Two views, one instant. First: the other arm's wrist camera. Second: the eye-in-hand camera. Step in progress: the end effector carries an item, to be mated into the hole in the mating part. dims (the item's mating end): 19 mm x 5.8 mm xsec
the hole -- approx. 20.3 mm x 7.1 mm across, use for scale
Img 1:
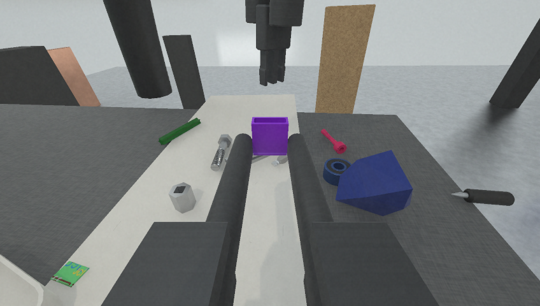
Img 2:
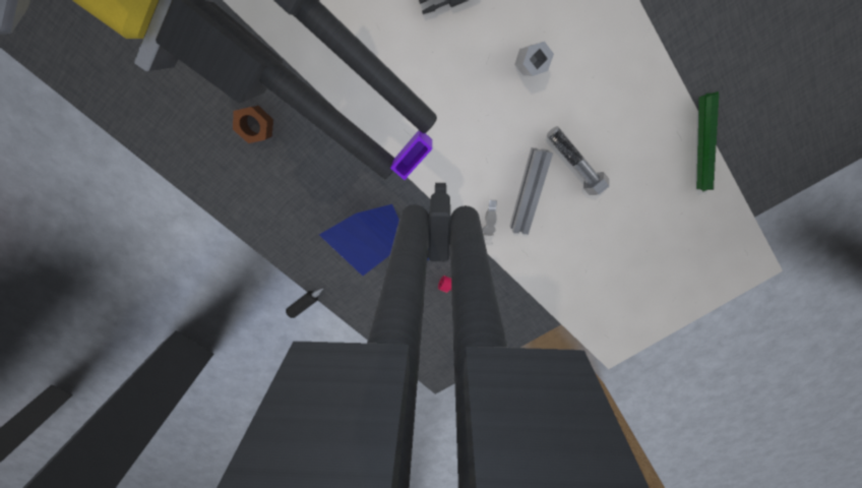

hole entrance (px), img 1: (269, 120)
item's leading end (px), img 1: (272, 82)
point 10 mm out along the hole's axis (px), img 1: (269, 105)
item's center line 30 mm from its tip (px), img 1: (274, 31)
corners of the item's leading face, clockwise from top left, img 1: (259, 84), (278, 79), (283, 81), (265, 86)
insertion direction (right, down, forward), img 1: [0.00, 0.82, 0.58]
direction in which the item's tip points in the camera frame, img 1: [-0.04, 0.81, 0.58]
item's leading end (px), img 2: (440, 198)
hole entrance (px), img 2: (411, 158)
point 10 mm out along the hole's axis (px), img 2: (410, 164)
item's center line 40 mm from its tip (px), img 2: (439, 236)
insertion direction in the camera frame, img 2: [0.00, -0.49, 0.87]
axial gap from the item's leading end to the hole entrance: 17 mm
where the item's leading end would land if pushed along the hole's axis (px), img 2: (439, 187)
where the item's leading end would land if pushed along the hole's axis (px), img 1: (271, 106)

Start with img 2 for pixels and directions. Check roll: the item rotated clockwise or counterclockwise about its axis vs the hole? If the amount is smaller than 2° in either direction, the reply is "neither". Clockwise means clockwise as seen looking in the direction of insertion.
counterclockwise

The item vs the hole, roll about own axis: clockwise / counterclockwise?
counterclockwise

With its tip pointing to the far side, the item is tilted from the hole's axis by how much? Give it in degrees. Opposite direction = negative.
-1

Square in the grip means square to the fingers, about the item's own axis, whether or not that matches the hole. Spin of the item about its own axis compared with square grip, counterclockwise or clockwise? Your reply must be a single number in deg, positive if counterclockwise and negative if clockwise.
0

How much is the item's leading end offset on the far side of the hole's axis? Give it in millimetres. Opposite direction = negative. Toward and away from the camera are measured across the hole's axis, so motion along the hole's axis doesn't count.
+15
